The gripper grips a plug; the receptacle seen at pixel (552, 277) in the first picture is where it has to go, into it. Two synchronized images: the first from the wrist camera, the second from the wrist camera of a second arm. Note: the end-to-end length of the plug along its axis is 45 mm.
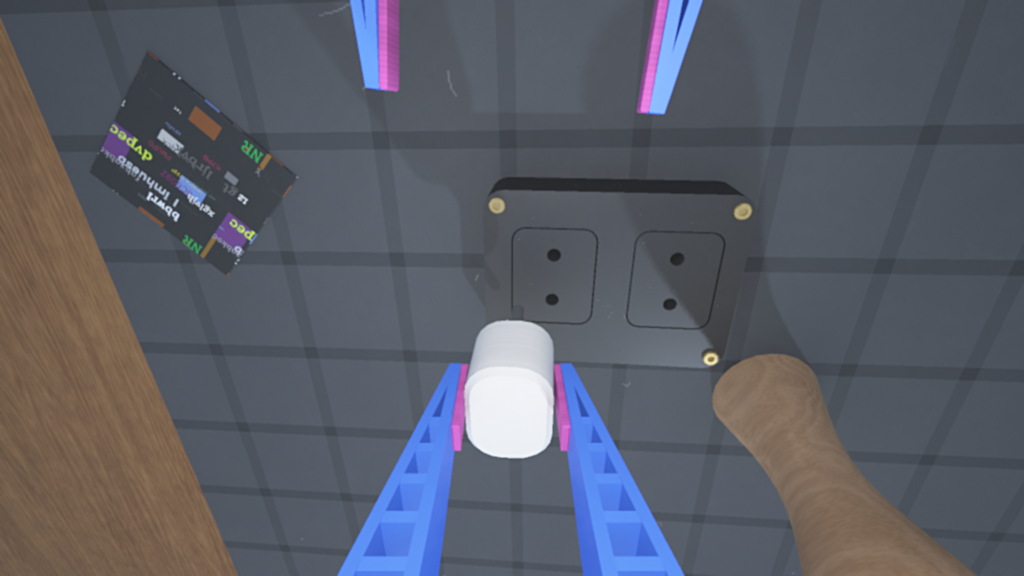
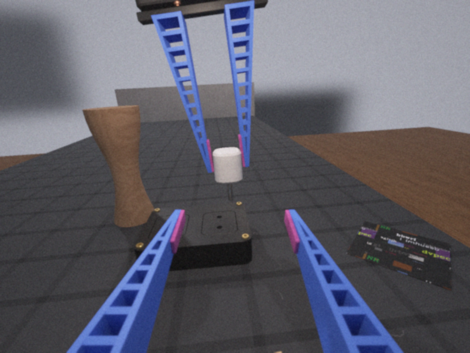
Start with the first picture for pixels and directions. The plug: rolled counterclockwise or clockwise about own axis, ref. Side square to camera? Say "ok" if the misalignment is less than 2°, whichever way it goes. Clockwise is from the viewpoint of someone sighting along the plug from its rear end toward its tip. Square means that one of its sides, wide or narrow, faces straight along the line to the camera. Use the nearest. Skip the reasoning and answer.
Counterclockwise

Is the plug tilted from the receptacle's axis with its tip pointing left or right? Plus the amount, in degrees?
1.1° left

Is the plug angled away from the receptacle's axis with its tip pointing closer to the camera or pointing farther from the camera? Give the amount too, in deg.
3.7° closer

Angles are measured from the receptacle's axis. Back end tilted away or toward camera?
away

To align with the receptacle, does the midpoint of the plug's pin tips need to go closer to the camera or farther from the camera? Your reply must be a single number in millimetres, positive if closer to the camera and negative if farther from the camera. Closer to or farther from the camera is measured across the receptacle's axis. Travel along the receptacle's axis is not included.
14.5

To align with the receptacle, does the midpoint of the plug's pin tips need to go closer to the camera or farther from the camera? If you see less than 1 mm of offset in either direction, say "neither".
Closer
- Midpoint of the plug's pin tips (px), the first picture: (518, 331)
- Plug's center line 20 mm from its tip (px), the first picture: (514, 364)
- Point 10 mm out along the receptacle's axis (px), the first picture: (552, 288)
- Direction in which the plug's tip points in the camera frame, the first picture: [0.08, -0.50, 0.86]
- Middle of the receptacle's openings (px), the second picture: (219, 221)
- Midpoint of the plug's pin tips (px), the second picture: (230, 196)
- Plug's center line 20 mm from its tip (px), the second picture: (228, 176)
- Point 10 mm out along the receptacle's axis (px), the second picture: (218, 212)
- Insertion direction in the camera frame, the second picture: [0.05, 0.94, 0.34]
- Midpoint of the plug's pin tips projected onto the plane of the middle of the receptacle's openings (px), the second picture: (231, 213)
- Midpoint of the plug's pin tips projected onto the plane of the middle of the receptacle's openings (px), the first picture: (521, 307)

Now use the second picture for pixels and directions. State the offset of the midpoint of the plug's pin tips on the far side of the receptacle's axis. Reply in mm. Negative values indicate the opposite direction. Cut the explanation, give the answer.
13.7

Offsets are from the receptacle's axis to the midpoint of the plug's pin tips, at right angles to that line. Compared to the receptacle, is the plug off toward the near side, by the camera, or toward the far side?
Toward the far side, 13.7 mm.
